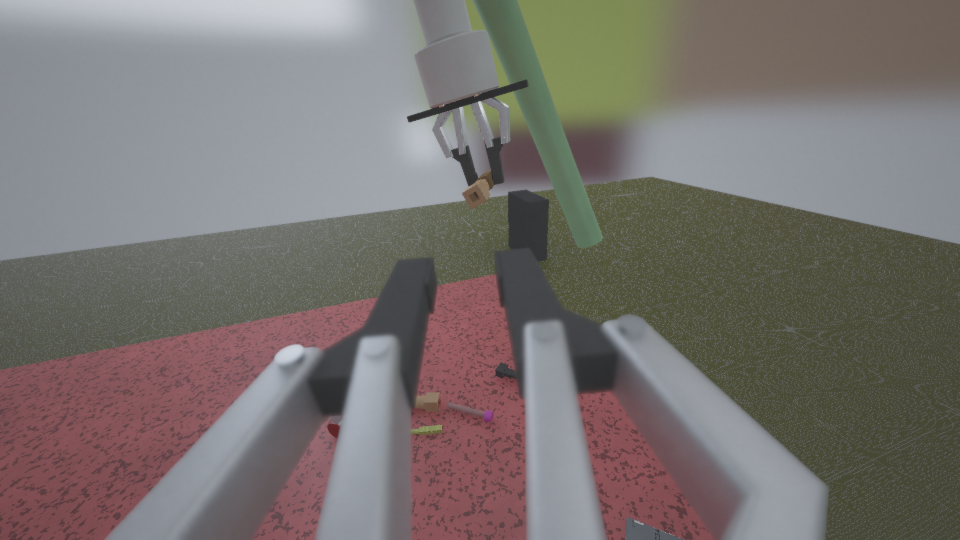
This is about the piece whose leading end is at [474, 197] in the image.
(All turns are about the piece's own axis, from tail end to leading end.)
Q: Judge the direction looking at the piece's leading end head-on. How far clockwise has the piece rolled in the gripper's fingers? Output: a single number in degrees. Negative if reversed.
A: -16
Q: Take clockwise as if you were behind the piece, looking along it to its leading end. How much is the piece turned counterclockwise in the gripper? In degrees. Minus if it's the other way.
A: -16
